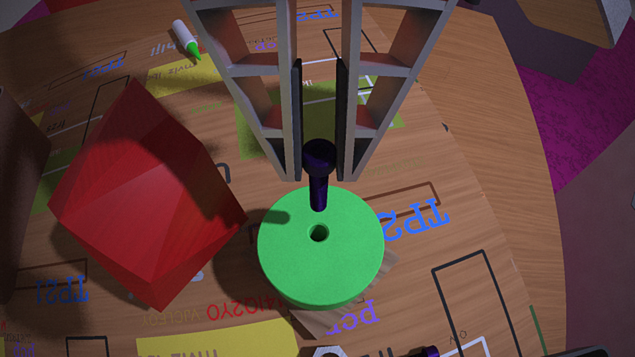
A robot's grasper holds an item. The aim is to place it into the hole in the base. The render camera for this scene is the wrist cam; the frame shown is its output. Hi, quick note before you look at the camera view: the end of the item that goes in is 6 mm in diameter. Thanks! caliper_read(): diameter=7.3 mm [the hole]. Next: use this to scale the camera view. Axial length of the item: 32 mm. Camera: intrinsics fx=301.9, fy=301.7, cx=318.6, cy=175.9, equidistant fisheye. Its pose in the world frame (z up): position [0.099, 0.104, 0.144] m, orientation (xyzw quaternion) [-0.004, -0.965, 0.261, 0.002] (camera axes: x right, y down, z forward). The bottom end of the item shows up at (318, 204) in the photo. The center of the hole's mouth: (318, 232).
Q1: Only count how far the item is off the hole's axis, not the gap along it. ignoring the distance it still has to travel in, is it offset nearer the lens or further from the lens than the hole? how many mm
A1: further from the lens, 4.8 mm

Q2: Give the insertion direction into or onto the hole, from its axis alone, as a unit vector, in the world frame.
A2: [0.00, 0.00, -1.00]

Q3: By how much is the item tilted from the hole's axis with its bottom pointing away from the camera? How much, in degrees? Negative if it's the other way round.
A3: -0.3

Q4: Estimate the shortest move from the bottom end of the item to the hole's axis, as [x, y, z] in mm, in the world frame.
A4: [0.1, 4.8, 0.0]

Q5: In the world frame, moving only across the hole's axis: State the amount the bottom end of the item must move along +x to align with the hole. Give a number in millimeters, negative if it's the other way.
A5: 0.1

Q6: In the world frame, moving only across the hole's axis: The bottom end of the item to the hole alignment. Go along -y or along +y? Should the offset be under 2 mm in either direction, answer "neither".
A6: +y

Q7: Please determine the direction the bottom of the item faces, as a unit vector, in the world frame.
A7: [0.01, 0.00, -1.00]
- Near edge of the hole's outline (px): (318, 241)
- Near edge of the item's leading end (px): (318, 212)
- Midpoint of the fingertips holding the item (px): (319, 166)
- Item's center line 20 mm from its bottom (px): (318, 175)
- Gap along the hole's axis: 15.3 mm
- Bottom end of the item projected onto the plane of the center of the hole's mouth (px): (318, 221)
